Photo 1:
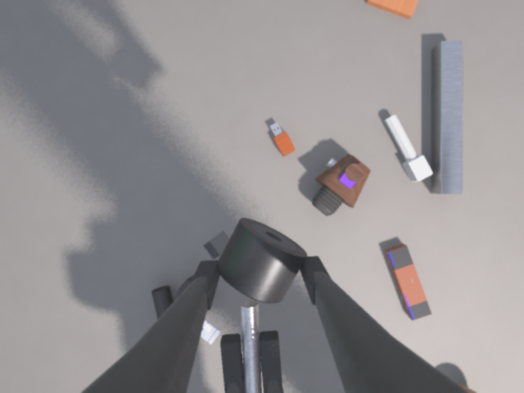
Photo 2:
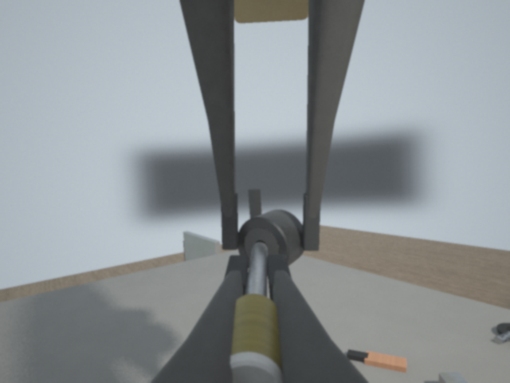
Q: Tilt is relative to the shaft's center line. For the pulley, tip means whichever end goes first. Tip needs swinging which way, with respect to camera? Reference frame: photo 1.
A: Toward the camera.
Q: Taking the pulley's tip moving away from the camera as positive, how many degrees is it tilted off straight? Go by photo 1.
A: 3°
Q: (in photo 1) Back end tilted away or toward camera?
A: toward
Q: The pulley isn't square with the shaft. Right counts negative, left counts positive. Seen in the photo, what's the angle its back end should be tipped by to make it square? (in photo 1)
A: 30°
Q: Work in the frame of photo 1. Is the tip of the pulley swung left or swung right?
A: It's swung left.
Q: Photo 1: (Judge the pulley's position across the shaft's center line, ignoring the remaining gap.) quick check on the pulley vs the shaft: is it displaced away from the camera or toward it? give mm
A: away from the camera, 1.7 mm
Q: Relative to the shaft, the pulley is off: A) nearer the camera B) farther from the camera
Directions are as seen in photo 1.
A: B
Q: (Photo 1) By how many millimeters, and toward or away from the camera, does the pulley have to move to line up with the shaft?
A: 1.7 mm toward the camera.
